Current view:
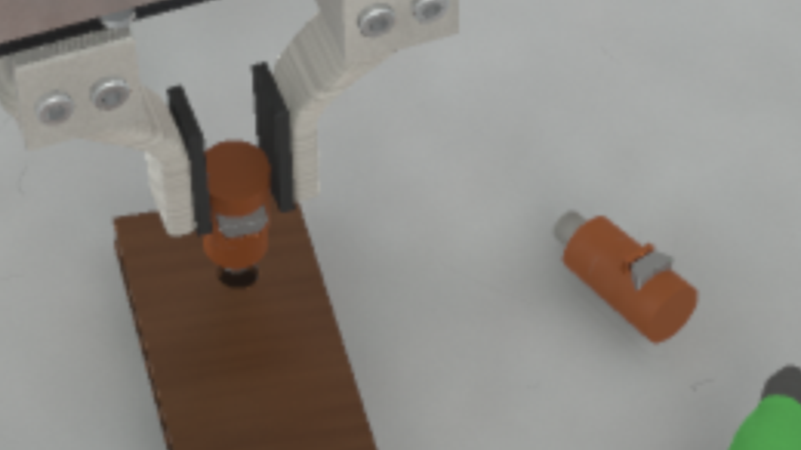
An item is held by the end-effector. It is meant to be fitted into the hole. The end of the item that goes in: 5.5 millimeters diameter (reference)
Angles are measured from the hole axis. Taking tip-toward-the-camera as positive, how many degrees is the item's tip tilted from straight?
-11.9 degrees
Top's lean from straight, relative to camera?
11.9° toward the camera.
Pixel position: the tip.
(236, 258)
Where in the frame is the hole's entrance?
(238, 272)
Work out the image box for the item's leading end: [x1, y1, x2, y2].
[218, 243, 253, 273]
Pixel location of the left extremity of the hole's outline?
(218, 273)
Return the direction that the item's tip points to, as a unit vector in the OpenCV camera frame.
[0.00, 0.47, 0.88]
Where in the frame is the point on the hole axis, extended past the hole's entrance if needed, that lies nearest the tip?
(238, 257)
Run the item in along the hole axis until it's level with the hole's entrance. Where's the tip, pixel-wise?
(236, 273)
